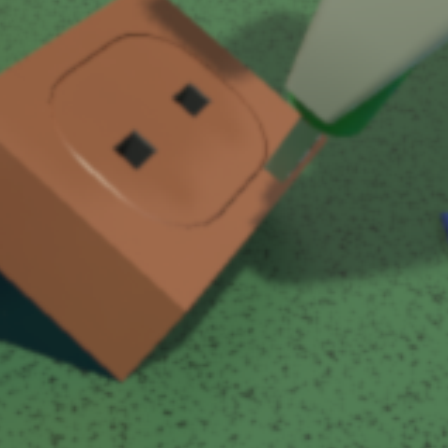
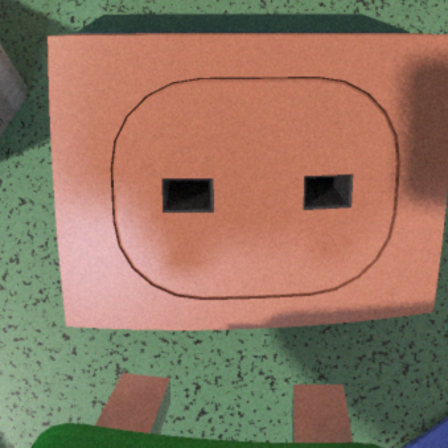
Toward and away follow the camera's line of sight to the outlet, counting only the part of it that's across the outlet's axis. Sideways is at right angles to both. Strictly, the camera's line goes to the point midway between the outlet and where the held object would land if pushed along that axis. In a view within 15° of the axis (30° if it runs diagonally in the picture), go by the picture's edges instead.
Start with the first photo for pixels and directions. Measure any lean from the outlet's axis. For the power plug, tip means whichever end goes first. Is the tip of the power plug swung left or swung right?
It's swung right.

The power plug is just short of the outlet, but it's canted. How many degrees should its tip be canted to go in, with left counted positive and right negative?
+4°

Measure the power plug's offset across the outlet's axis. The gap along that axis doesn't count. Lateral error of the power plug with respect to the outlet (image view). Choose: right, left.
Right

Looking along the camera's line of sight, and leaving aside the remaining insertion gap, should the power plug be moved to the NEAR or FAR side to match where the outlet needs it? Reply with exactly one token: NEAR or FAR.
FAR

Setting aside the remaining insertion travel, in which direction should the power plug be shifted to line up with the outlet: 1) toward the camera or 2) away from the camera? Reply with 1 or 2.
2

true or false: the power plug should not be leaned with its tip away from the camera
true

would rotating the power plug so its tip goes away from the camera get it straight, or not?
no
